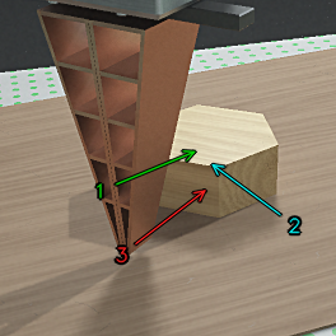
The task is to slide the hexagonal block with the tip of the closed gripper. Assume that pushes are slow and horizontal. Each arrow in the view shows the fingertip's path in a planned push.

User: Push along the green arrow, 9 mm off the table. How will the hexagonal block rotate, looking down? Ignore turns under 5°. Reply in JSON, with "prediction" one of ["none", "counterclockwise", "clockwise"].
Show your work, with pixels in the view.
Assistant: The push goes from (116, 184) to (194, 151).
In the view, it goes mostly right.
The center of mass is at (207, 157). Projected to the push's height, it's at (207, 167).
The push's line passes above the center of mass.
Pushing right, above the center of mass, turns it clockwise.
Answer: {"prediction": "clockwise"}
